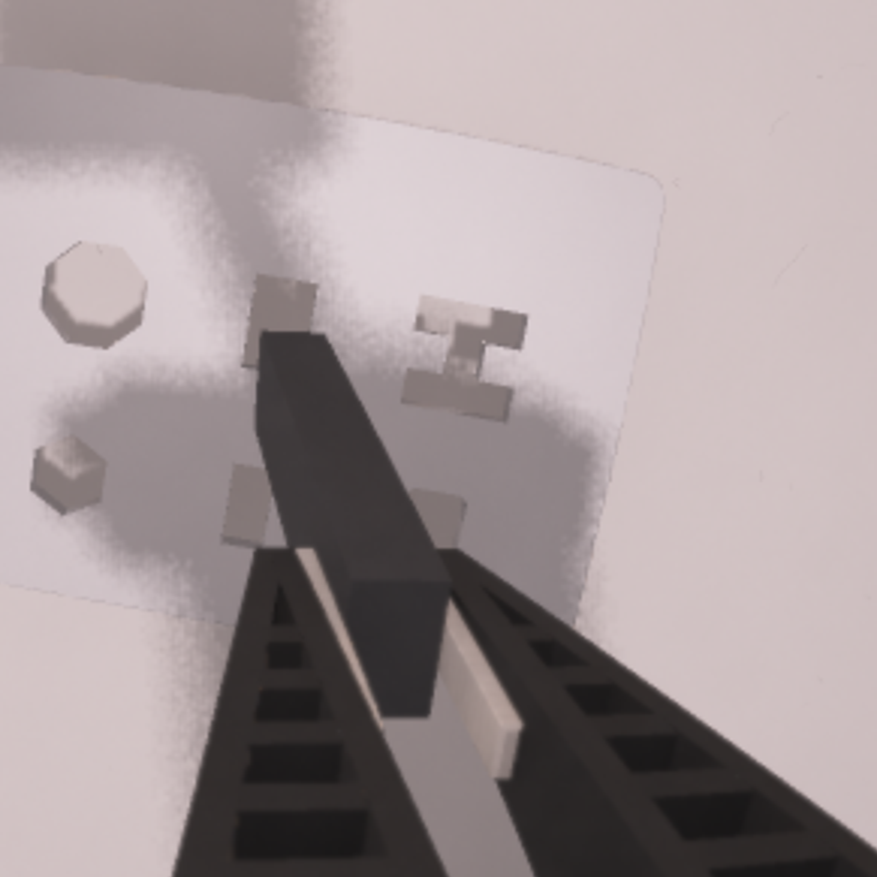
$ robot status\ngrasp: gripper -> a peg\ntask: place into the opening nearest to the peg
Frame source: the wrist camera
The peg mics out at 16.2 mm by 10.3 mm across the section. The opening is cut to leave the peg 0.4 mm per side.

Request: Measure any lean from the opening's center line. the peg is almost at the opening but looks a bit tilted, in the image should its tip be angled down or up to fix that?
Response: its tip should be angled down.

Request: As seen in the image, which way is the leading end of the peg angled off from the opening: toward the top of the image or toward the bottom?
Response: top

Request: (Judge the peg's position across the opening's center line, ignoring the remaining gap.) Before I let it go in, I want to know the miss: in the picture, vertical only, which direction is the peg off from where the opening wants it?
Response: Down

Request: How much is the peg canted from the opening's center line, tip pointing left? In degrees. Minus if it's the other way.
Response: 8

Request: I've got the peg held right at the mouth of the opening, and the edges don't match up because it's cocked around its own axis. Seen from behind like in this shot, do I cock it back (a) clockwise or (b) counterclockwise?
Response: a

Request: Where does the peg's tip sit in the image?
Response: (288, 380)

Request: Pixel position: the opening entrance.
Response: (279, 325)

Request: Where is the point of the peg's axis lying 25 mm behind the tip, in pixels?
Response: (311, 437)

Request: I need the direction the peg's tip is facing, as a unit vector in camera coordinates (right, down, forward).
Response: [-0.01, -0.42, 0.91]

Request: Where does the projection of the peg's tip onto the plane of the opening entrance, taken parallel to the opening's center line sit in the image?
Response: (289, 362)

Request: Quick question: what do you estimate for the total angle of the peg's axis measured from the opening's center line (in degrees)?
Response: 13°
